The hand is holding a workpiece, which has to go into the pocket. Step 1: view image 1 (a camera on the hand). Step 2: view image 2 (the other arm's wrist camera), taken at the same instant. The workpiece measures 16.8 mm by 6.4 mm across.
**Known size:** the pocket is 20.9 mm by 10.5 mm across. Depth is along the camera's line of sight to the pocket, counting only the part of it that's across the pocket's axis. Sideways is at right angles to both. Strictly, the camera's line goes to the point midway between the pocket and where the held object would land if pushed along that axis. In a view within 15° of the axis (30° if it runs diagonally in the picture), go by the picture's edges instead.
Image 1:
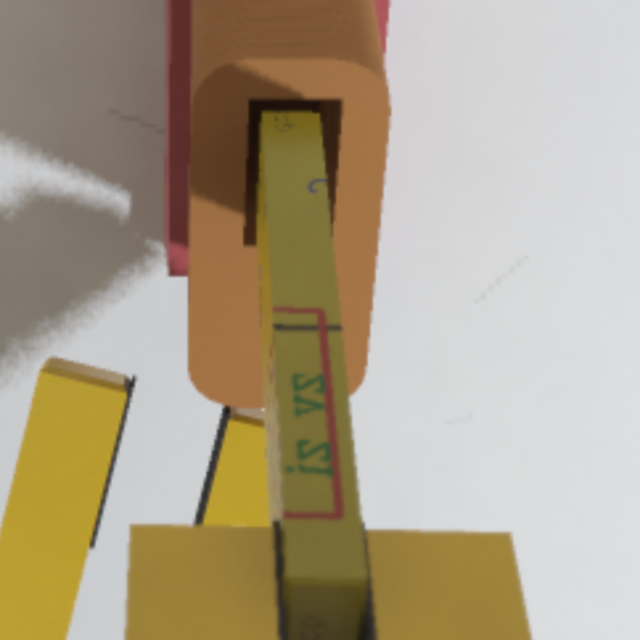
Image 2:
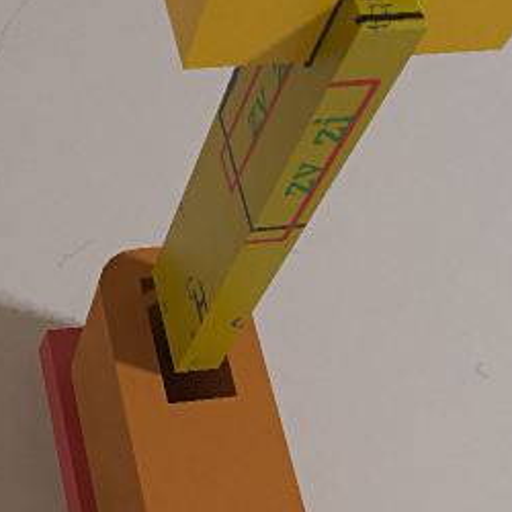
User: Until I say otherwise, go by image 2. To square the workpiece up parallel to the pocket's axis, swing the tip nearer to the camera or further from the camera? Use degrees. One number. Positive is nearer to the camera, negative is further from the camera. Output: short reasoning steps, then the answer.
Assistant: Tip at (183, 320)
50 mm back along its center line: (296, 95)
If it were straight, that would be at (296, 95)
The difference has a component of 0.2 px further from the camera
At about 7.4 px/mm, that's 0.2 / 7.4 = 0.0 mm
Its rear end leans asin(0.0 / 50) = 0° that way
So: 0

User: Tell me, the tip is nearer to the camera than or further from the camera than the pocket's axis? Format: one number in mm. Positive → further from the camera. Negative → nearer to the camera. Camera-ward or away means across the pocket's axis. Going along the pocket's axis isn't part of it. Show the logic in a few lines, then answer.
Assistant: Image 2: tip at (183, 320), pocket at (187, 336)
Image 1: tip at (287, 171), pocket at (291, 174)
Let g be the gap along the axis, d the offset away from image 2's camera, and s the offset to the right in image 2
s ≈ -1.6 mm
In image 2 it looks 1.8 mm out along the axis: 0.51 g + 0.86 d + 0.01 s = 1.8
In image 1 it looks -0.4 mm out along the axis: 0.57 g - 0.61 d + 0.55 s = -0.4
Solving: g = 1.9 mm, d = 1.0 mm
So: 1.0

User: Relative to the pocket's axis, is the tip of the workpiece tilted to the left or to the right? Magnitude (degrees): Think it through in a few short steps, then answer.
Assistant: Tip at (183, 320)
50 mm back along its center line: (296, 95)
If it were straight, that would be at (296, 95)
The difference has a component of 0.2 px to the left
At about 9.64 px/mm, that's 0.2 / 9.64 = 0.0 mm
Its rear end leans asin(0.0 / 50) = 0° that way
So: 0 degrees
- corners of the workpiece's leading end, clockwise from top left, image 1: (265, 113), (315, 113), (307, 228), (260, 227)
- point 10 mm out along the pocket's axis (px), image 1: (295, 226)
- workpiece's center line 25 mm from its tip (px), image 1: (296, 310)
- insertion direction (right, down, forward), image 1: [0.05, -0.58, 0.82]
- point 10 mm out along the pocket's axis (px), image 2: (204, 303)
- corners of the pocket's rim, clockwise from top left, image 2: (139, 278), (205, 272), (237, 396), (168, 403)
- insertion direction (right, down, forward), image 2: [-0.09, 0.39, 0.92]
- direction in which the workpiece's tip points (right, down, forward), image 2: [-0.09, 0.39, 0.91]
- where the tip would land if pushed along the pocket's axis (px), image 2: (180, 326)
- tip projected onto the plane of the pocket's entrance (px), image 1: (286, 162)

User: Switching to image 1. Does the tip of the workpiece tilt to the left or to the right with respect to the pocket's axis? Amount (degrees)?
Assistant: 0 degrees
